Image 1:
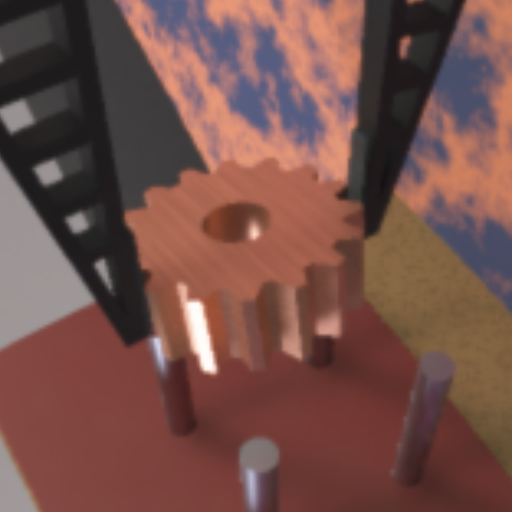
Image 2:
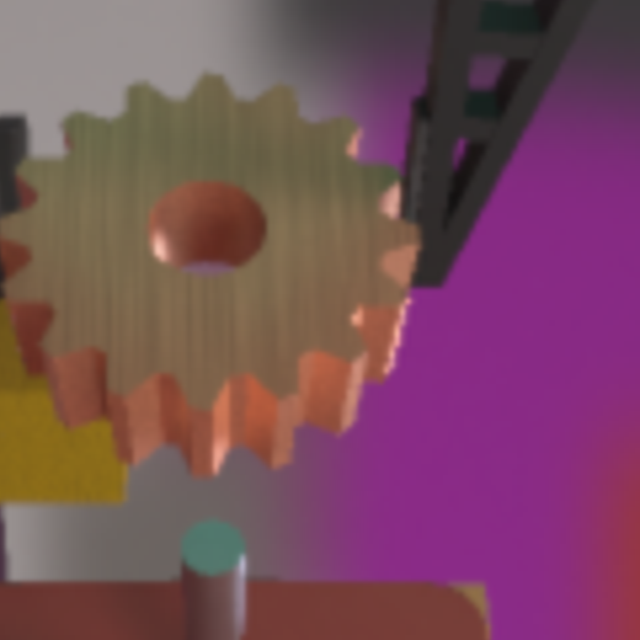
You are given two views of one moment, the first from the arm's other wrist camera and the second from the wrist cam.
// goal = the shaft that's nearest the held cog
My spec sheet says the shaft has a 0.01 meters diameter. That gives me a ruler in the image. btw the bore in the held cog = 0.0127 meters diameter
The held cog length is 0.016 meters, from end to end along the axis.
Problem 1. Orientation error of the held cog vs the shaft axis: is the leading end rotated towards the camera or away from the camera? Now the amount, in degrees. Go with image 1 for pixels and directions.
9° towards

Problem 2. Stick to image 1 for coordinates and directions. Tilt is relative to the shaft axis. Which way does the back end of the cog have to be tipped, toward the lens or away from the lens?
Toward the lens

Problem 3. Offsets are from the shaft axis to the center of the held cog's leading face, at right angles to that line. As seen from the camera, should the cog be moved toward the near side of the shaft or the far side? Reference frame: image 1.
near

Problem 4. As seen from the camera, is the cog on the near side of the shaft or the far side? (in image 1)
far
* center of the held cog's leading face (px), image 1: (247, 289)
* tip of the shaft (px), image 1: (259, 454)
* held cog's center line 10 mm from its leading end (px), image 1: (241, 249)
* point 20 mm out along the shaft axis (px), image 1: (257, 411)
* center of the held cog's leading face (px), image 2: (207, 306)
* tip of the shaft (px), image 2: (212, 547)
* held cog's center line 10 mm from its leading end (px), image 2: (207, 259)
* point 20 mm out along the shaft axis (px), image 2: (213, 474)
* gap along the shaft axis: 59.1 mm
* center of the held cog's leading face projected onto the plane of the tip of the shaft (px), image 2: (208, 564)
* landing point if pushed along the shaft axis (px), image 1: (255, 444)

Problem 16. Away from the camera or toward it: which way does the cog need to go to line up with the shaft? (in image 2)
away
